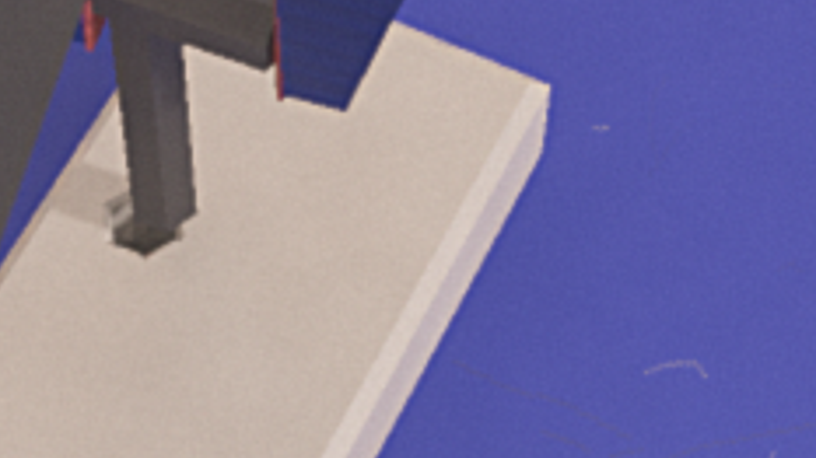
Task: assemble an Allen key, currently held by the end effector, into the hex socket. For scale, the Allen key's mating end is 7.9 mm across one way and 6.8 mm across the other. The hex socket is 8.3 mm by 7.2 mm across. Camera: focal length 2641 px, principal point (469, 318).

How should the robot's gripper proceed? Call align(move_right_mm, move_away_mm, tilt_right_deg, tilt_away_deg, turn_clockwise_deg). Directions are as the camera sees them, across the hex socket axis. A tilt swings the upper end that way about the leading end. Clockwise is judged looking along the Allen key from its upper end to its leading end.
align(-2.4, 0.1, 0, 1, 4)
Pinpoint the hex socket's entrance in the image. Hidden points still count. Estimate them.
(143, 220)
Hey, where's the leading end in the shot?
(163, 204)
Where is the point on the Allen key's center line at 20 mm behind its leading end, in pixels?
(153, 103)
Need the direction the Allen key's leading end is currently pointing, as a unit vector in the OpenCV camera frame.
[-0.05, 0.47, 0.88]
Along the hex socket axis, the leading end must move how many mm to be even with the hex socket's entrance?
3 mm
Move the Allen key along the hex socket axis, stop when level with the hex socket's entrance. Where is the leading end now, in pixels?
(165, 219)
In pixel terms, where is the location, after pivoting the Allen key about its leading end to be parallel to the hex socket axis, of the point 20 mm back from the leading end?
(153, 101)
